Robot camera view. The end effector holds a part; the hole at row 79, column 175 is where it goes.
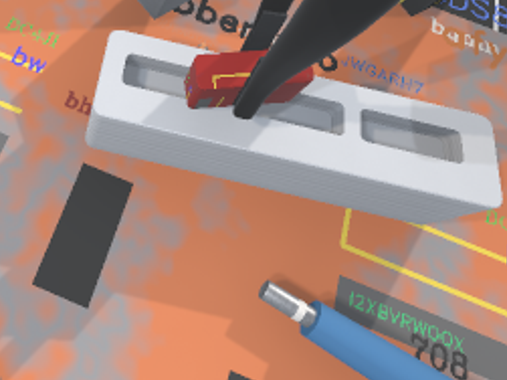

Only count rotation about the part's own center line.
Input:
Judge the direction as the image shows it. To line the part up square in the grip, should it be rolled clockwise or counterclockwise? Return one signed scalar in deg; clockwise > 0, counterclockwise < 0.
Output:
16.3
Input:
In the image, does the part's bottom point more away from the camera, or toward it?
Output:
Away
